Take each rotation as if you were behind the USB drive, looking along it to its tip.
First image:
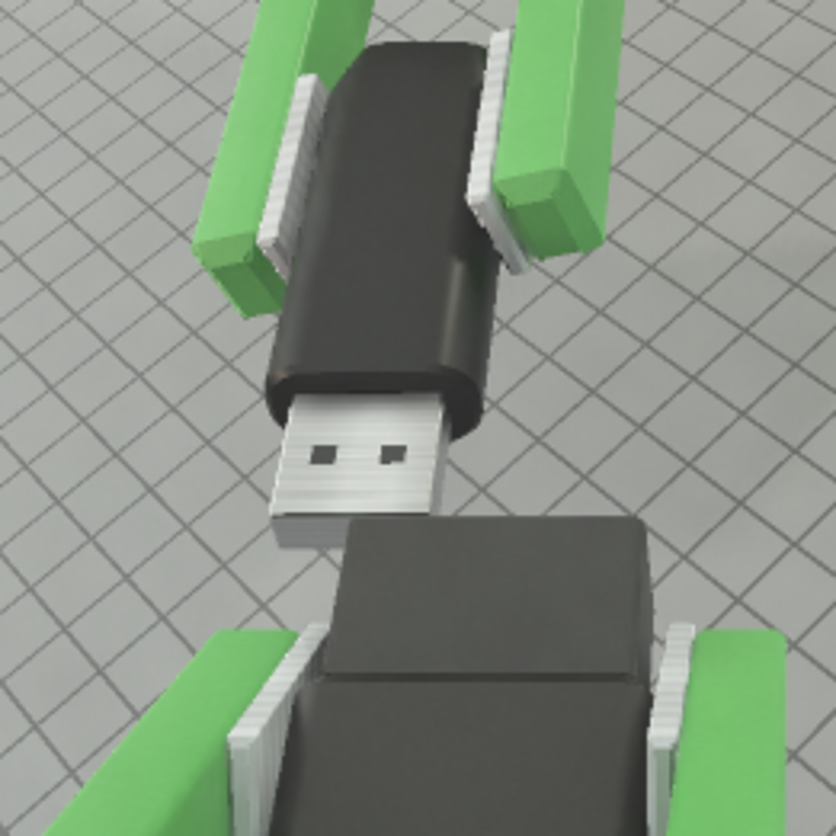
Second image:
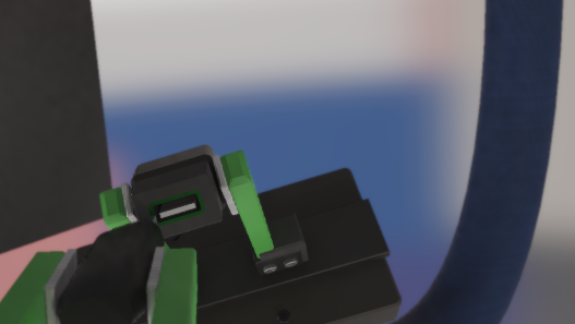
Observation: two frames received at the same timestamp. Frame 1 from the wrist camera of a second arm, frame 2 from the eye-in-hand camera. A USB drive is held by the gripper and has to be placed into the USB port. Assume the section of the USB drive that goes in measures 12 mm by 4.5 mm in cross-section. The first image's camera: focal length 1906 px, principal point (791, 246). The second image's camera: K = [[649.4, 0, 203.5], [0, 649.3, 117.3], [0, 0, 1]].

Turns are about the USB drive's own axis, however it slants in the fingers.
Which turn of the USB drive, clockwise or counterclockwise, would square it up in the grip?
clockwise
